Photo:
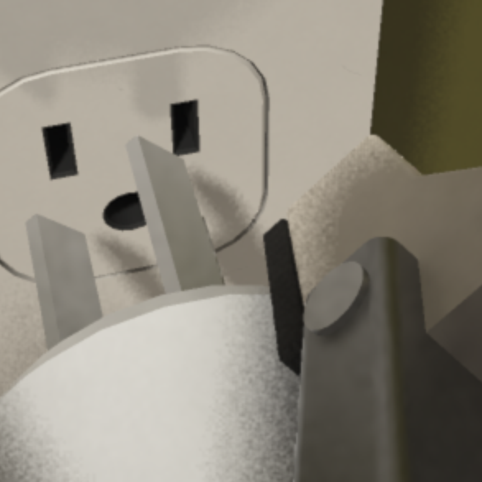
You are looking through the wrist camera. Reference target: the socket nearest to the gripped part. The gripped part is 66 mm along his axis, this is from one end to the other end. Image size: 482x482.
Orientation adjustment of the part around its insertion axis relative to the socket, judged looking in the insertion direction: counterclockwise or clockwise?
clockwise
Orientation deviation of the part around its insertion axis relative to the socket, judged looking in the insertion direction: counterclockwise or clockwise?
counterclockwise
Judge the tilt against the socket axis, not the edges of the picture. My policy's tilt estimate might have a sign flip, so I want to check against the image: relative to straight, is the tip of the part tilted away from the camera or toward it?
The tip is tilted toward the camera.
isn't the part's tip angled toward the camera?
yes
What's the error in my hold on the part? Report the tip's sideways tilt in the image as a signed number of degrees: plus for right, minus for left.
-2°
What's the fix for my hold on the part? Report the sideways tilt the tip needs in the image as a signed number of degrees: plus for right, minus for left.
2°
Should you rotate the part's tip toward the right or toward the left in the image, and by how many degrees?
Toward the right, 2°
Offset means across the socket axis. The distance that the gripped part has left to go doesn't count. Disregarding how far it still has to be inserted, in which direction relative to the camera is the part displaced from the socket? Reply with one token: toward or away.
toward
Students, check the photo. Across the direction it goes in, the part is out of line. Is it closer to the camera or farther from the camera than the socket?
Closer
